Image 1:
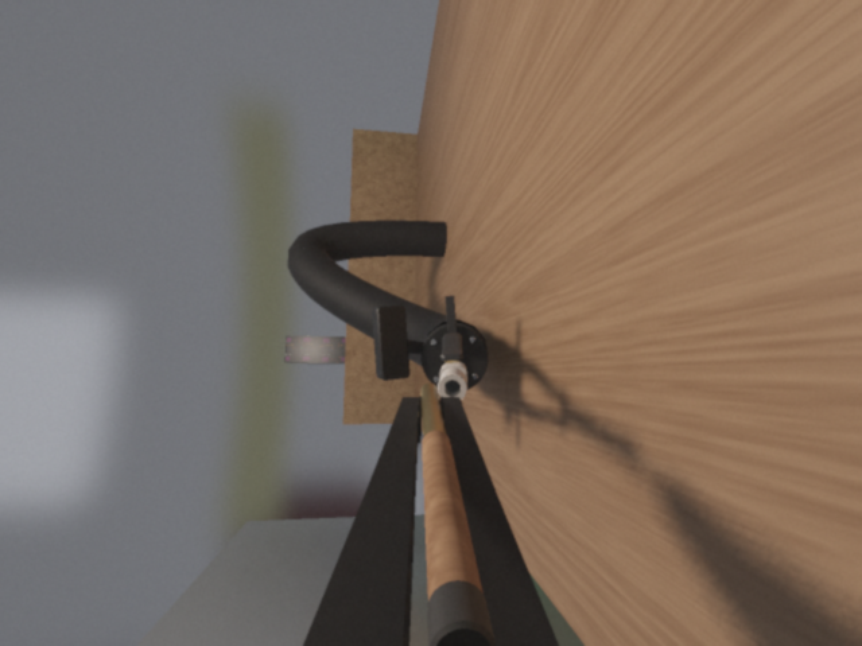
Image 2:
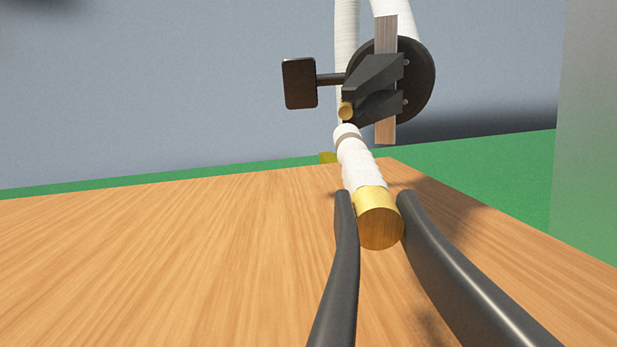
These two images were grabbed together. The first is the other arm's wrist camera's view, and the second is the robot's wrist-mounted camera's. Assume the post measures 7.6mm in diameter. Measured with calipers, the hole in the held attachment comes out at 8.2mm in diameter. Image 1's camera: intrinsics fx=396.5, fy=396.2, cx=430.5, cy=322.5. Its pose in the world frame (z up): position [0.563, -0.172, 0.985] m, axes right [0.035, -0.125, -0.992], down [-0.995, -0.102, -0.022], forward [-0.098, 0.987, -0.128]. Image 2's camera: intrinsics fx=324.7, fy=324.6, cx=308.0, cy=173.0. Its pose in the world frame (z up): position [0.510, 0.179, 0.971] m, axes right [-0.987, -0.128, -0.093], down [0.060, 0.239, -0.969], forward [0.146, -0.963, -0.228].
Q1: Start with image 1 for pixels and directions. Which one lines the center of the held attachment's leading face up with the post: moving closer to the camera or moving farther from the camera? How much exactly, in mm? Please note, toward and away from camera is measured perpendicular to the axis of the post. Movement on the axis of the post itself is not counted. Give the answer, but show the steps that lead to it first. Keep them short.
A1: Leading end at x=452, y=388, post at x=429, y=390
Gap along the axis ≈ 4.7 mm
Pushed straight on, it lands at x=453, y=391
Its miss has a component of 5.9 px farther from the camera
Scale that way ≈ 2.1 px/mm
Offset = 5.9 / 2.1 = 2.8 mm
Answer: 2.8 mm closer
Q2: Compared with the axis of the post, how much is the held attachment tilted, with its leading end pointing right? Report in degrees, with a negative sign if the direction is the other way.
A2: -4
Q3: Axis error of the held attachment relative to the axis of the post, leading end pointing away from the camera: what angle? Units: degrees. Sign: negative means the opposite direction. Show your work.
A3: Leading end at x=452, y=388
50 mm back along its center line: x=453, y=375
If it were straight, that would be at x=444, y=366
The difference has a component of 10.8 px farther from the camera
At about 1.63 px/mm, that's 10.8 / 1.63 = 6.6 mm
Its tail end leans asin(6.6 / 50) = 8° that way, so its leading end points closer to the camera
Answer: -8
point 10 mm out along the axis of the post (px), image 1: x=428, y=385
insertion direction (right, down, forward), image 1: [0.04, 0.10, -0.99]
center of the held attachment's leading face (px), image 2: x=346, y=136
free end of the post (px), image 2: x=345, y=113
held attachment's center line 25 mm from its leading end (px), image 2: x=352, y=153
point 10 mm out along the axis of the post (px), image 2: x=345, y=116
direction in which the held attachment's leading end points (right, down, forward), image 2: [0.00, -0.42, 0.91]
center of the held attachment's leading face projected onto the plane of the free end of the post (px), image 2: x=346, y=134
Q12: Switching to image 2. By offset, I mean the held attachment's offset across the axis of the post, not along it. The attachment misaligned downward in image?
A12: Yes
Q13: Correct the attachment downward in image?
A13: No
